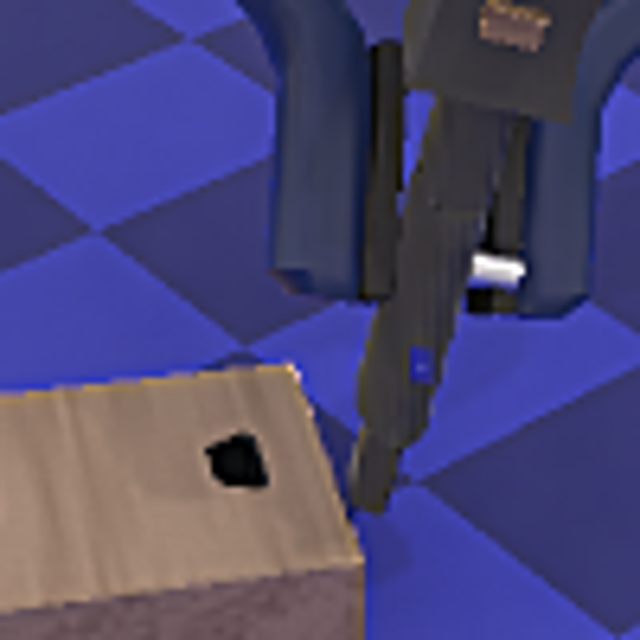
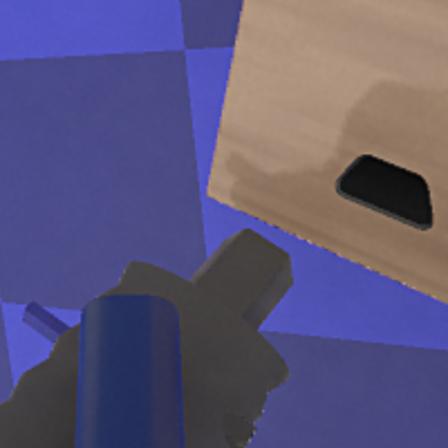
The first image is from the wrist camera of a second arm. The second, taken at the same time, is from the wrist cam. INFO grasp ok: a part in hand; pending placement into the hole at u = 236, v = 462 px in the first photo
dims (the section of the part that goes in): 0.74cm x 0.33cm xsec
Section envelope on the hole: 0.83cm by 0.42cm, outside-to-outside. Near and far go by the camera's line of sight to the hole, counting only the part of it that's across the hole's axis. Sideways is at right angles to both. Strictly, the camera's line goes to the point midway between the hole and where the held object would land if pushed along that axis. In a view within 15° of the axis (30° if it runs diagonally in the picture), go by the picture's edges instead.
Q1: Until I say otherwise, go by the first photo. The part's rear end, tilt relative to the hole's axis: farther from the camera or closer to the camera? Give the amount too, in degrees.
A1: farther, 3°
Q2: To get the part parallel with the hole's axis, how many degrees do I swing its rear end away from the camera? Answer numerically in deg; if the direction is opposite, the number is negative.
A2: -3
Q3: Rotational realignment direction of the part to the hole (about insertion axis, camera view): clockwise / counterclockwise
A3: counterclockwise
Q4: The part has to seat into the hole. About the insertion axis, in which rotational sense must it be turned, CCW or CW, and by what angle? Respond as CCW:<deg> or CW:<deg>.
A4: CCW:13
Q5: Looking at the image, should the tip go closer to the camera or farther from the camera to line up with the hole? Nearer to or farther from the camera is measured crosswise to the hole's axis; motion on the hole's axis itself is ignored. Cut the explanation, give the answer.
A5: farther
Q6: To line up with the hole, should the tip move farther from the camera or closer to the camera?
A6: farther
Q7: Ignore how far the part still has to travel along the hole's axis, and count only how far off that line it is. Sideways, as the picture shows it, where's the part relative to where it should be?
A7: Too far right
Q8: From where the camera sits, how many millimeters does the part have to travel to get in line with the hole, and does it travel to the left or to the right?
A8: 11 mm, to the left
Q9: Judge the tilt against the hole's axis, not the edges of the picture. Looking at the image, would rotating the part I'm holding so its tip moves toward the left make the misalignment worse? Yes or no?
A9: Yes
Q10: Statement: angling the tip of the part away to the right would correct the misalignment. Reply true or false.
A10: true
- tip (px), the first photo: (365, 491)
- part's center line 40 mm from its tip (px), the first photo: (479, 88)
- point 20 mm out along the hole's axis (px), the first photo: (233, 272)
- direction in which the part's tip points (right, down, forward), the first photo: [-0.28, 0.84, 0.47]
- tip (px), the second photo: (264, 251)
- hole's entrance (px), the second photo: (387, 189)
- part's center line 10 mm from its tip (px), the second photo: (206, 320)
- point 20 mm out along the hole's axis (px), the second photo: (278, 296)
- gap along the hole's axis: 0.001 m
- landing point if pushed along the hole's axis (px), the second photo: (271, 244)
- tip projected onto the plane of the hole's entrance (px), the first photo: (365, 505)
